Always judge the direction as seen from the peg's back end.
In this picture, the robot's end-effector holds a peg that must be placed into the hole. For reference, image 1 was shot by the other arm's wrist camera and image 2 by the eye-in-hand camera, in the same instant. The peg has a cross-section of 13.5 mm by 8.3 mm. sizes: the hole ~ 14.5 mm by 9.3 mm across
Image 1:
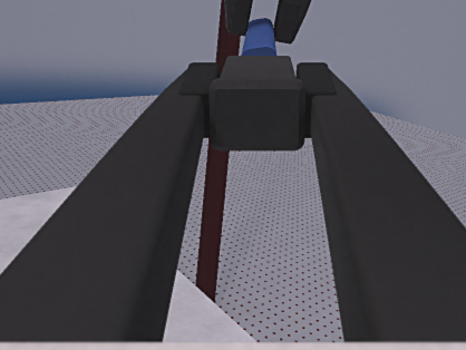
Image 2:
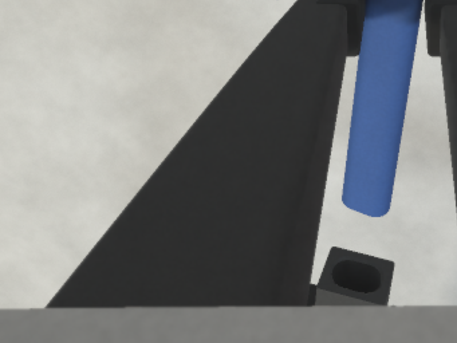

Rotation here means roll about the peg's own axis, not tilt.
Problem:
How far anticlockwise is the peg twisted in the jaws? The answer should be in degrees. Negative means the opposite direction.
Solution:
-19.5
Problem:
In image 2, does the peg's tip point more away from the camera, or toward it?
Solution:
away
